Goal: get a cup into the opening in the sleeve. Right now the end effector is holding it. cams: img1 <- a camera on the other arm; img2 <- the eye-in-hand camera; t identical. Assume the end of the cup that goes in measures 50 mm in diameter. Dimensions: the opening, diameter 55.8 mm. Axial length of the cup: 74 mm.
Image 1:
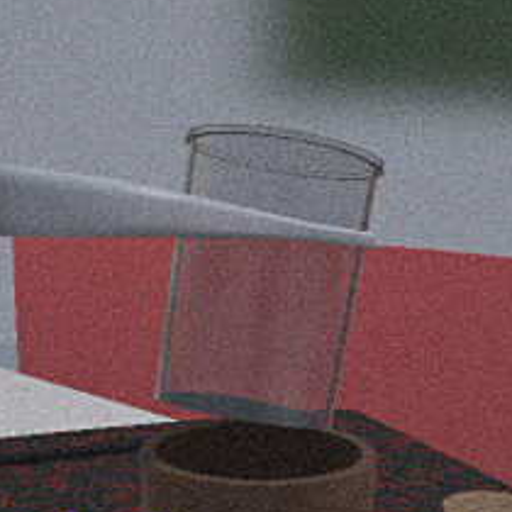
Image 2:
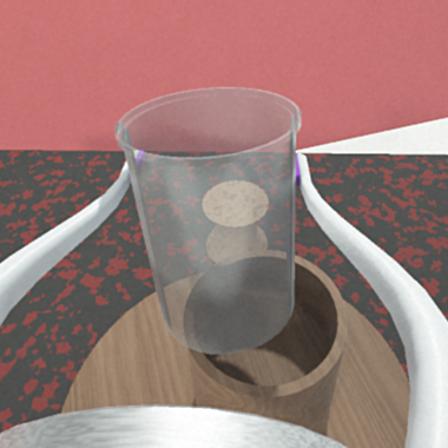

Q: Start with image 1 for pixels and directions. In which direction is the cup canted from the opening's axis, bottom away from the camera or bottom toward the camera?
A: Toward

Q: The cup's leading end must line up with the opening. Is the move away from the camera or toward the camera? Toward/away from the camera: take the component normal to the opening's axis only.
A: Toward

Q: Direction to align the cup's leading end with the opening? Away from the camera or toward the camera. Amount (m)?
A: 0.0136 m toward

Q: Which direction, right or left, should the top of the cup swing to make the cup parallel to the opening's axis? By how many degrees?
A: 9° left
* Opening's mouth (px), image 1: (258, 448)
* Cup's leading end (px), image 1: (243, 409)
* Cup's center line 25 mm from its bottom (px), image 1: (257, 322)
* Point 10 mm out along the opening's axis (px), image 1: (258, 412)
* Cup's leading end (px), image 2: (228, 298)
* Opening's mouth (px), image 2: (265, 312)
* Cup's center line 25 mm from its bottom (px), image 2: (222, 246)
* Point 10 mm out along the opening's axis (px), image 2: (265, 297)
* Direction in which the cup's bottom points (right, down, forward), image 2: [0.05, 0.89, 0.46]
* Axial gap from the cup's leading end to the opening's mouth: 0.0074 m
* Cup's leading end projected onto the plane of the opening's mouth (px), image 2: (228, 310)
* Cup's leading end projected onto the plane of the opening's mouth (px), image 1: (242, 435)
